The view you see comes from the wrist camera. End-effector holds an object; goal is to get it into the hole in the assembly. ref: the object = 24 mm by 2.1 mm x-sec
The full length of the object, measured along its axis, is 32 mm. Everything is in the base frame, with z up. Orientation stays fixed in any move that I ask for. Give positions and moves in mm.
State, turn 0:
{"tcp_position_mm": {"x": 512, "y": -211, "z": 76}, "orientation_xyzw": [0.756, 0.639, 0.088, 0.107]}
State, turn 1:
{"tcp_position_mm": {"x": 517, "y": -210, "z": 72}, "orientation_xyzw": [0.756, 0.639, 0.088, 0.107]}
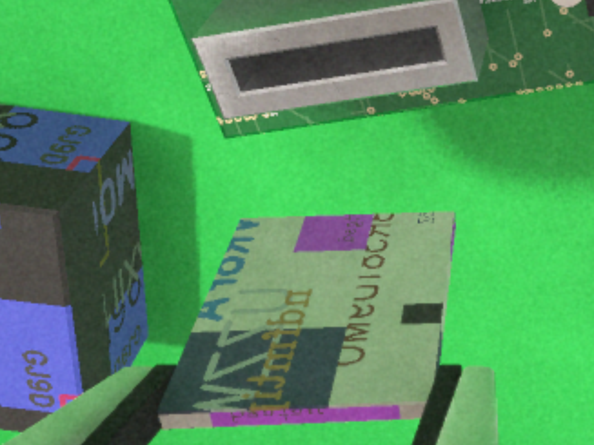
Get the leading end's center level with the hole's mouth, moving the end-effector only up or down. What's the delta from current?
{"x": 0, "y": 0, "z": -19}
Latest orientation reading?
[0.756, 0.639, 0.088, 0.107]
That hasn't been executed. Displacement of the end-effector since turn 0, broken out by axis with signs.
{"x": 5, "y": 1, "z": -4}
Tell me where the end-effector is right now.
{"x": 517, "y": -210, "z": 72}
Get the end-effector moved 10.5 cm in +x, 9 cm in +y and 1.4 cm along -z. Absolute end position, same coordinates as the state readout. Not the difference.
{"x": 622, "y": -120, "z": 58}
